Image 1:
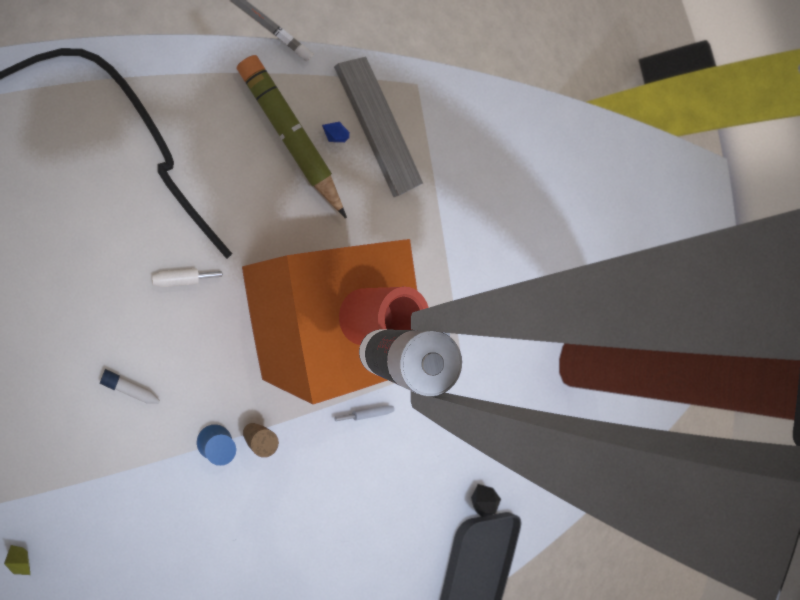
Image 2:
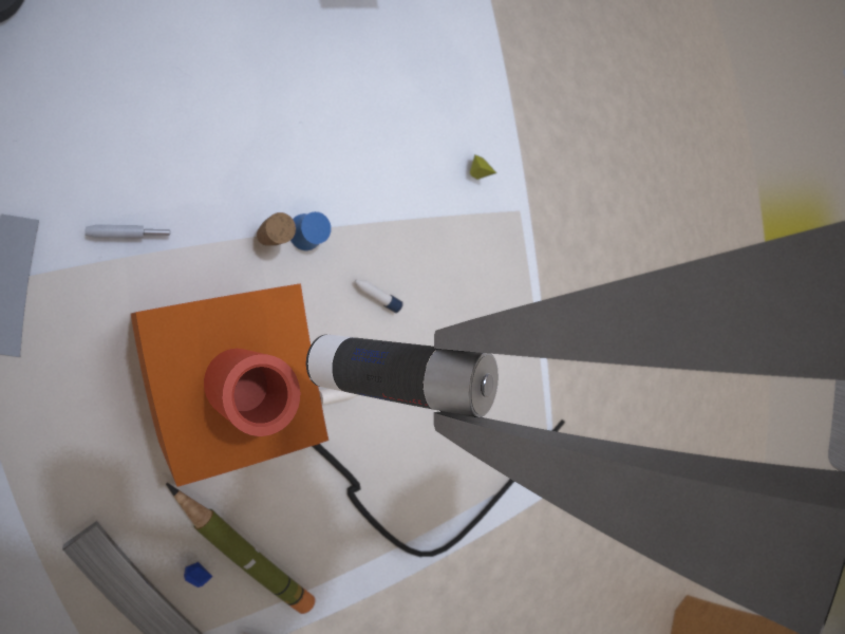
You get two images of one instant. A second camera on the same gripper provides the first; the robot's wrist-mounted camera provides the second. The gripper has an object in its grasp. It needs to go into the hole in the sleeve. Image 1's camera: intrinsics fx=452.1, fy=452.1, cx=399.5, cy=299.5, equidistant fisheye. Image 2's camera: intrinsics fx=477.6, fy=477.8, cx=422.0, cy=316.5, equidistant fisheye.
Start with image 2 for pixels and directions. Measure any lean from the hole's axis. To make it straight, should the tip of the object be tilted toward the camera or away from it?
The tip should be tilted 20° away from the camera.
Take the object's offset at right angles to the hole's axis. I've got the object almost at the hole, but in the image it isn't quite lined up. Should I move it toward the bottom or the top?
bottom
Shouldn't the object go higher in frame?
No
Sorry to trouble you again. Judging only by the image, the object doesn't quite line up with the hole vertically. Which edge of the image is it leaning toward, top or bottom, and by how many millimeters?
Top, 21.0 mm
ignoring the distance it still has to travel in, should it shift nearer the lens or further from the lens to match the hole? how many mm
nearer the lens, 16.5 mm
